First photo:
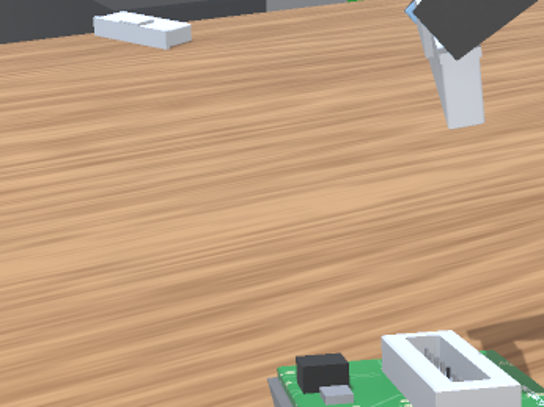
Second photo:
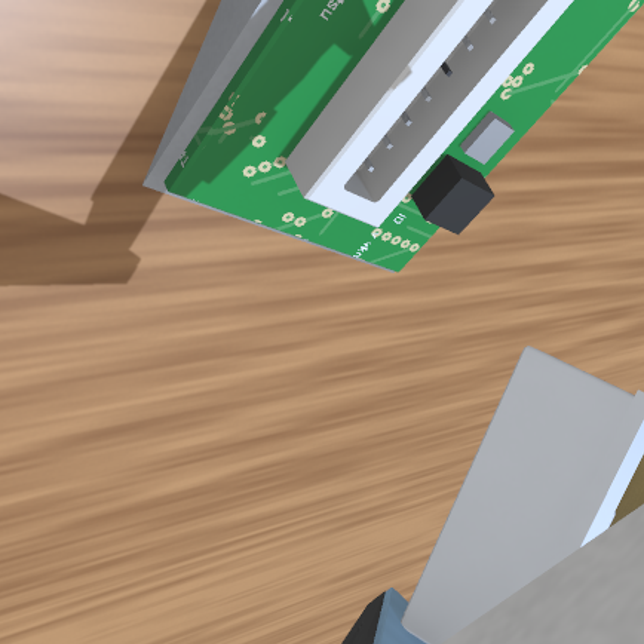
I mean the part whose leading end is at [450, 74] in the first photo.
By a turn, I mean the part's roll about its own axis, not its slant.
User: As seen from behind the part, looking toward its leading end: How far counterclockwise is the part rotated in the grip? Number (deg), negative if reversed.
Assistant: 2.0

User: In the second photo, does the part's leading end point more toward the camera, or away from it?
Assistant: Away

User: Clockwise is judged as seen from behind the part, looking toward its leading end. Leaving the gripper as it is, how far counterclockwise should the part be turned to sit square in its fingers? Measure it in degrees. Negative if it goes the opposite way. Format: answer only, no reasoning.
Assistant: -2.0

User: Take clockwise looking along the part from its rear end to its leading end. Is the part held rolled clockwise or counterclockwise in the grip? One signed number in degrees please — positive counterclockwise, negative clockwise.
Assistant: 2.0
